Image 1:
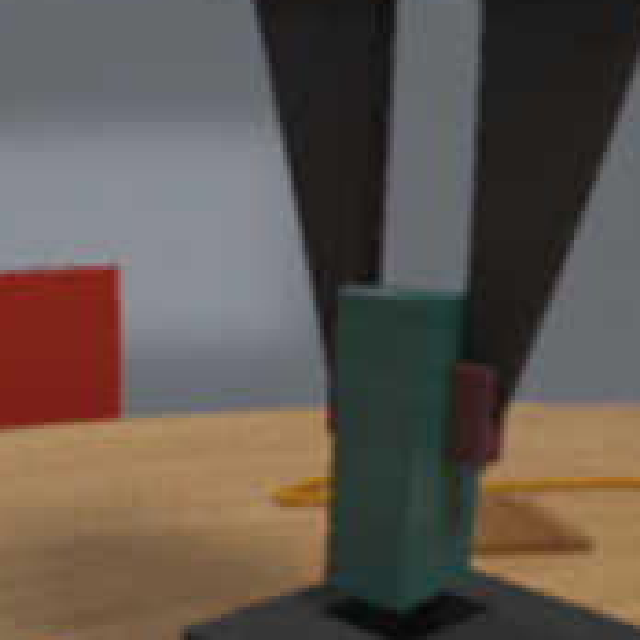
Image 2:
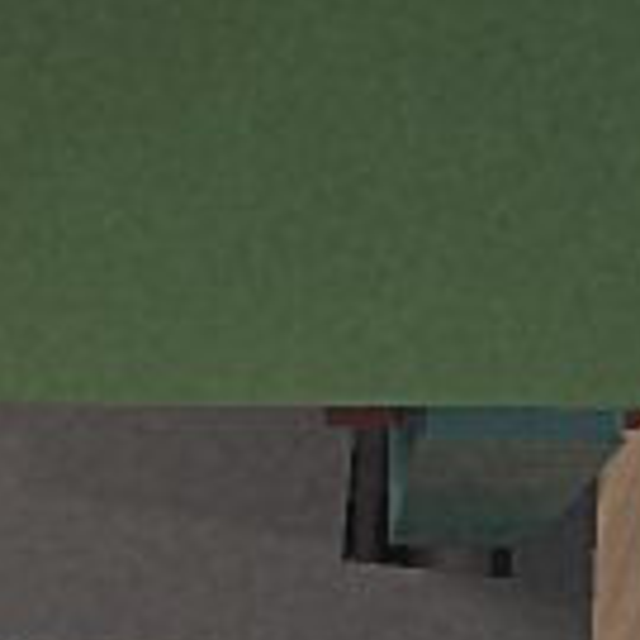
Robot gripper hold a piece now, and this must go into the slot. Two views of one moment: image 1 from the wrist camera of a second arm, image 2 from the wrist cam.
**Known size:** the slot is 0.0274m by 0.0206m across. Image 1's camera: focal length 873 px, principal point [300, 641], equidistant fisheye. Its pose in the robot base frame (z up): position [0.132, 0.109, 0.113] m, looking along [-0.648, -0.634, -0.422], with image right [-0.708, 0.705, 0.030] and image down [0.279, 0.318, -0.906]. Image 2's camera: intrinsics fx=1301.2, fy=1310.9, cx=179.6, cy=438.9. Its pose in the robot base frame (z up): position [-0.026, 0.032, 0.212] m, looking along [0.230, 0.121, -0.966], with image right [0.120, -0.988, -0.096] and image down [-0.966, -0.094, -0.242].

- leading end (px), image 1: [397, 585]
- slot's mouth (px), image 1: [407, 609]
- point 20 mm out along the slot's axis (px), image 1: [416, 504]
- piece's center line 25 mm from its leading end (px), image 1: [409, 451]
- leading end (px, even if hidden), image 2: [457, 452]
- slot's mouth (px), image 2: [434, 461]
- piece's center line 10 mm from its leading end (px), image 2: [465, 432]
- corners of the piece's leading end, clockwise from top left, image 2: [395, 366], [517, 367], [522, 542], [396, 540]
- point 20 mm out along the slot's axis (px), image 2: [450, 419]
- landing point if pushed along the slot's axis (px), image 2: [454, 460]
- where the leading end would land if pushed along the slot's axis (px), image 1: [396, 605]
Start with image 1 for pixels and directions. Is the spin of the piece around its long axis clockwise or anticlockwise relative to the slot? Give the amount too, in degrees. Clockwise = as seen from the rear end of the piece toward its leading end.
5° anticlockwise
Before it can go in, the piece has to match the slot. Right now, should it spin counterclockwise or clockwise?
clockwise
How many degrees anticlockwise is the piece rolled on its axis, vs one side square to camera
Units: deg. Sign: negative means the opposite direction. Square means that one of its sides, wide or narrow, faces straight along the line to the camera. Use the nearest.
-33
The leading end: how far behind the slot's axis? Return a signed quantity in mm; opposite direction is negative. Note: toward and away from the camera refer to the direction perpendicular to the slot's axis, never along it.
+1.2
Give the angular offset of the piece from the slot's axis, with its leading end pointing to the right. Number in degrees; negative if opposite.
-1
